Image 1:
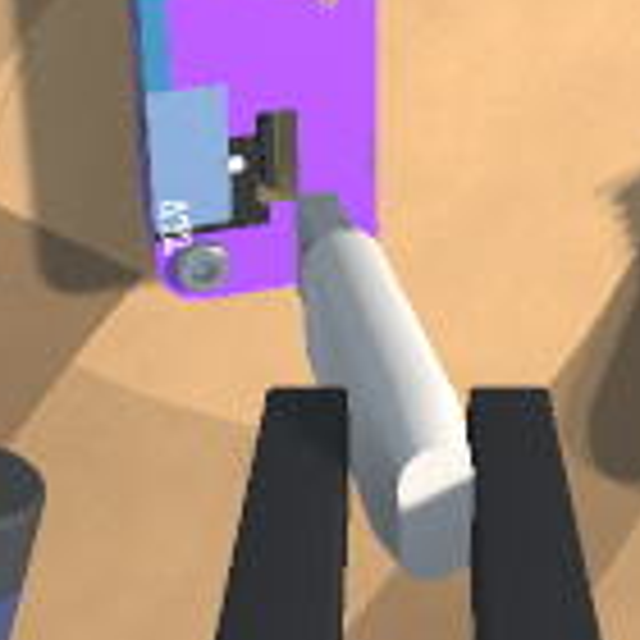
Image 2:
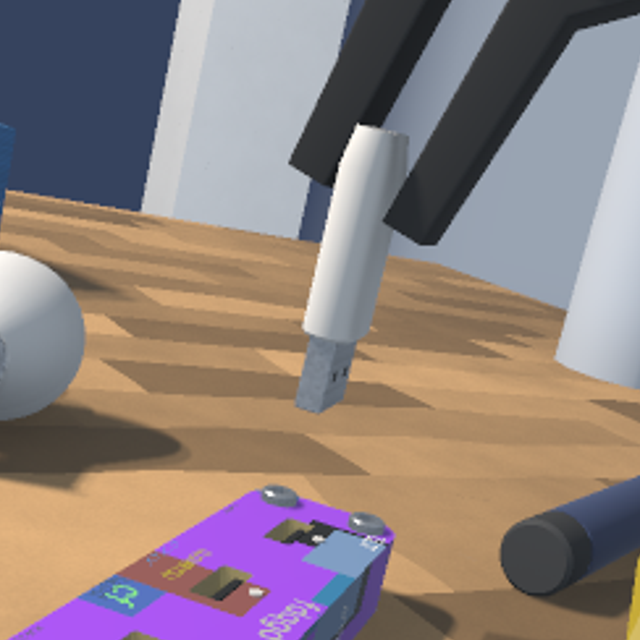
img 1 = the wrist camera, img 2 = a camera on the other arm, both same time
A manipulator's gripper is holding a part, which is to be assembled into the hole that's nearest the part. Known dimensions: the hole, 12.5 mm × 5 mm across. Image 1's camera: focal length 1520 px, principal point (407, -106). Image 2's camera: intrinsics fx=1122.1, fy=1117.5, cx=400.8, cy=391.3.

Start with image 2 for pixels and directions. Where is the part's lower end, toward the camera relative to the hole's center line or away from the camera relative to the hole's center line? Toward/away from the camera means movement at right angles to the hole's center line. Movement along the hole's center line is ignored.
toward

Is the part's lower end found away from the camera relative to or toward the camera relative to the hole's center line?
toward

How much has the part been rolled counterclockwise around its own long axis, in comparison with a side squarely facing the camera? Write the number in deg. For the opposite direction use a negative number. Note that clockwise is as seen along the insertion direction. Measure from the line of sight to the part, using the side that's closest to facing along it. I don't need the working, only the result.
-16

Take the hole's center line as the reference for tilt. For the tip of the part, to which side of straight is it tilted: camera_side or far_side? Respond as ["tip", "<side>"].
["tip", "far_side"]

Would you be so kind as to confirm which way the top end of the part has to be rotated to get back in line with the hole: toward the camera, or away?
Away
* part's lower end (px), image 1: (316, 241)
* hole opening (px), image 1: (278, 156)
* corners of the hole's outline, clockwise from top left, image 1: (256, 113), (297, 107), (299, 199), (259, 205)
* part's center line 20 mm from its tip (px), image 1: (361, 344)
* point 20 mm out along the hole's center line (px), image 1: (316, 243)
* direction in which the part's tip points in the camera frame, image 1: [-0.27, -0.28, 0.92]
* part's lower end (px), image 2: (319, 403)
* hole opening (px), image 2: (289, 531)
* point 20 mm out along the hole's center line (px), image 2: (315, 419)
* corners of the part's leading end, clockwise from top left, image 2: (293, 406), (318, 392), (343, 400), (319, 415)
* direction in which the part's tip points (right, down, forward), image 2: [-0.24, 0.94, 0.25]
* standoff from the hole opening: 23.3 mm
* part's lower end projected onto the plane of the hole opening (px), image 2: (288, 536)
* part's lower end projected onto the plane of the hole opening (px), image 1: (271, 139)
